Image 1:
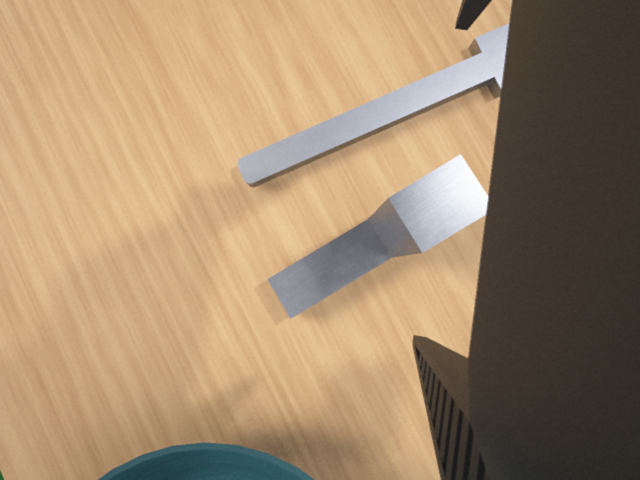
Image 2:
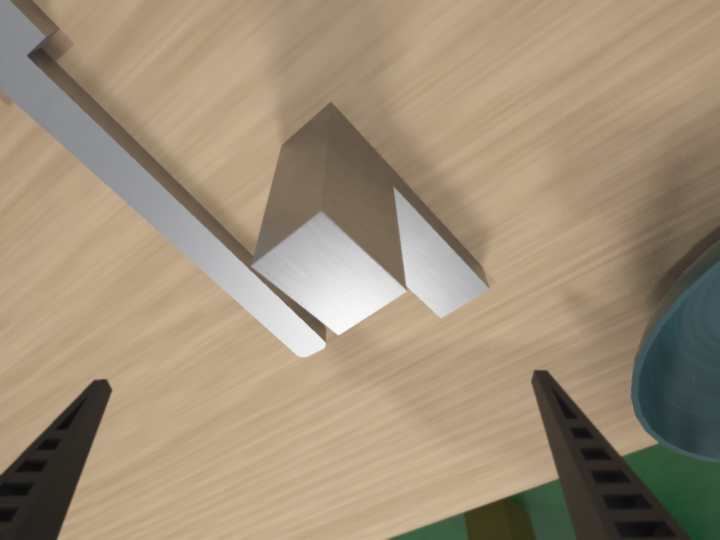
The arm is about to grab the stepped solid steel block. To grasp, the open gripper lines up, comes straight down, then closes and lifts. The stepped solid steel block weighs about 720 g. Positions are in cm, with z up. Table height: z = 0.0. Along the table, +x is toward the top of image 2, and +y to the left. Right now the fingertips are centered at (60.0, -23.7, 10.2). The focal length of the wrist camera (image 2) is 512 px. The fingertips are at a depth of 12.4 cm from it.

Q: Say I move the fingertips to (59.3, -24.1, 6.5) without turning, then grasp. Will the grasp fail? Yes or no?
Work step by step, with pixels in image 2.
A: Open fingertips: (175, 303) and (508, 296)
Their height above the table: 6.5 cm
Way in: clear.
The fingers overlap it by 1.0 cm from their tips.
They meet a corner or a slope.
That's too steep for friction to hold.
Answer: Yes
